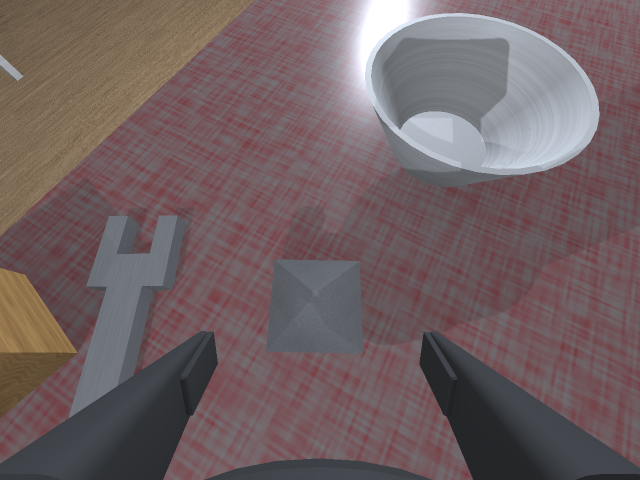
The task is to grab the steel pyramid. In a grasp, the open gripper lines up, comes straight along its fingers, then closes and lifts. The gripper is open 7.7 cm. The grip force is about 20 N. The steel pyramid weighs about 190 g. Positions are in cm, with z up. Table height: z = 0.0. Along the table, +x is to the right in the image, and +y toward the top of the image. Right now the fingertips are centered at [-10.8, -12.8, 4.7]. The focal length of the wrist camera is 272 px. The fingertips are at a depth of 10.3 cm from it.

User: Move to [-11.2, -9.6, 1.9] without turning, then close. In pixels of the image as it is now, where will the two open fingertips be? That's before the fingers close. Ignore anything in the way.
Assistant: [236, 281] and [386, 282]

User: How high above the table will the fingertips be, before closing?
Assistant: 1.9 cm

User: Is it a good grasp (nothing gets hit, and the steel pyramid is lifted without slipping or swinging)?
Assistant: No

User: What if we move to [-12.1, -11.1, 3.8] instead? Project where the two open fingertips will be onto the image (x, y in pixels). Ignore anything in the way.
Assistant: [199, 305] and [377, 306]

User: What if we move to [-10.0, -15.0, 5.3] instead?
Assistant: [225, 421] and [462, 421]

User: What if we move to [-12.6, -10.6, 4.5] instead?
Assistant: [182, 289] and [369, 290]

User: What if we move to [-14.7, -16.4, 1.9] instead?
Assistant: [133, 443] and [317, 443]
